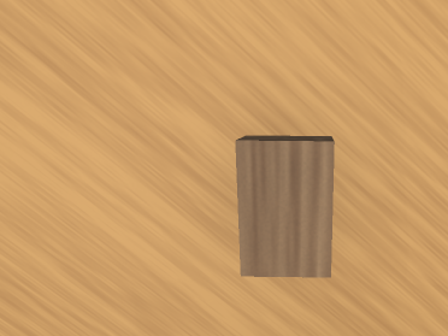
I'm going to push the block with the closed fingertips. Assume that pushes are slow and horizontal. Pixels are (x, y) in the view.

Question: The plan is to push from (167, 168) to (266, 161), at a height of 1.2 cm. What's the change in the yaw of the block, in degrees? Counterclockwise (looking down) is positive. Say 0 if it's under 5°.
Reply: -26
